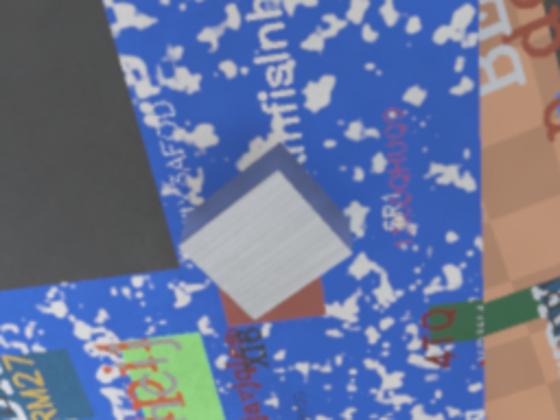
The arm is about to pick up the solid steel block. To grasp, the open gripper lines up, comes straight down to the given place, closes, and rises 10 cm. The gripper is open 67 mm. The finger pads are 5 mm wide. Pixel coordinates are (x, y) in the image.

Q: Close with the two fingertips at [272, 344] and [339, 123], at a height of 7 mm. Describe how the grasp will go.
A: It slips out as the fingers close.
